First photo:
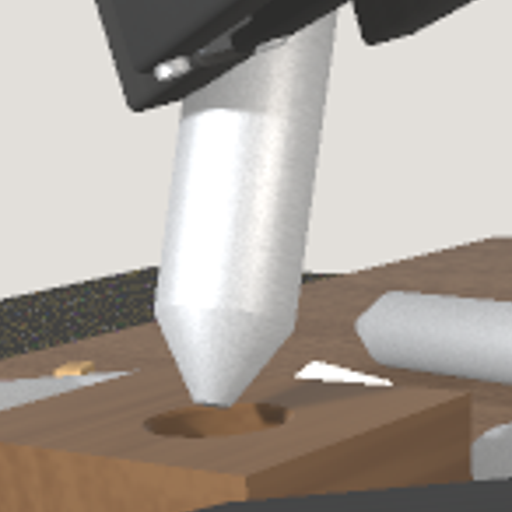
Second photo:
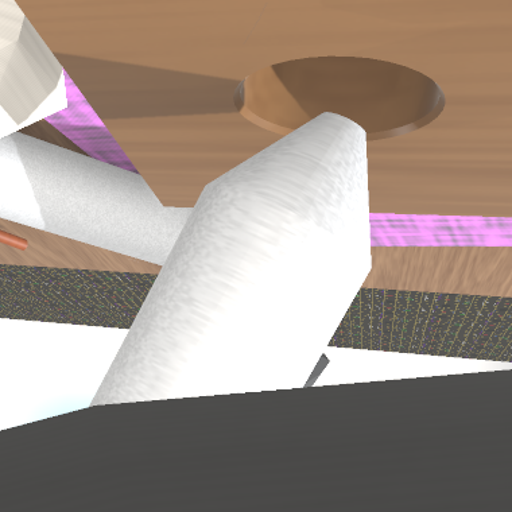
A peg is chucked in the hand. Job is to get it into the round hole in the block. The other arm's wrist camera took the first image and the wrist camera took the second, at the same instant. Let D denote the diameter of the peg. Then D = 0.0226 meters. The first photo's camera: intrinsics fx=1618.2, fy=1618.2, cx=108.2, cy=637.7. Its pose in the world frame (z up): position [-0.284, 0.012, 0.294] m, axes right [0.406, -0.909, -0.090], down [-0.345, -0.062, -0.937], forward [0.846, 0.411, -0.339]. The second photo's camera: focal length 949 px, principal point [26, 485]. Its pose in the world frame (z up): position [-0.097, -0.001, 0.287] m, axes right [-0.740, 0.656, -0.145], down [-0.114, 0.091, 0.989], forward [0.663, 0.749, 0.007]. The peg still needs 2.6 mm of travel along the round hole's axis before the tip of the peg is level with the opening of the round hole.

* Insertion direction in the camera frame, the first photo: [0.09, 0.94, 0.34]
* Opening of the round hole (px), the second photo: [335, 103]
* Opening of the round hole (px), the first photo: [217, 419]

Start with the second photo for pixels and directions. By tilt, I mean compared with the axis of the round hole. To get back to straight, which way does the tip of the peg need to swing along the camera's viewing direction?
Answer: Away from the camera

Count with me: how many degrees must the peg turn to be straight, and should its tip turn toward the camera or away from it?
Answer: 6 degrees, away from the camera.
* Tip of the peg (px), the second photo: [343, 124]
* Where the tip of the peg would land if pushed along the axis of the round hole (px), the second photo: [346, 102]
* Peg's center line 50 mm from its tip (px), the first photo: [254, 92]
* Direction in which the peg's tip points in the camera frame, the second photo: [0.45, -0.87, -0.19]
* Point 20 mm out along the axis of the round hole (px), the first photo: [209, 294]
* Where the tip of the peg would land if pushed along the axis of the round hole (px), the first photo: [213, 421]

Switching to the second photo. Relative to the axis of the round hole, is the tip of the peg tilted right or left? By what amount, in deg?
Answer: Right, 21°

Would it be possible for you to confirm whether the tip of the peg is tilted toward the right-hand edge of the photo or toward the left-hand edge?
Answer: It is tilted toward the right-hand edge.

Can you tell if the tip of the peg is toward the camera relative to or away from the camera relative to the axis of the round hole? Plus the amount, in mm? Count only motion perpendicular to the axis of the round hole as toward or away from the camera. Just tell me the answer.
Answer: 0 mm
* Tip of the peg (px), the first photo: [212, 405]

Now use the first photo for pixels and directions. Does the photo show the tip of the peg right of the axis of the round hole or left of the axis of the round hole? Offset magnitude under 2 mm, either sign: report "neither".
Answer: neither

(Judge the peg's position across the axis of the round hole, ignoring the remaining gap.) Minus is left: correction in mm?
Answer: 1 mm
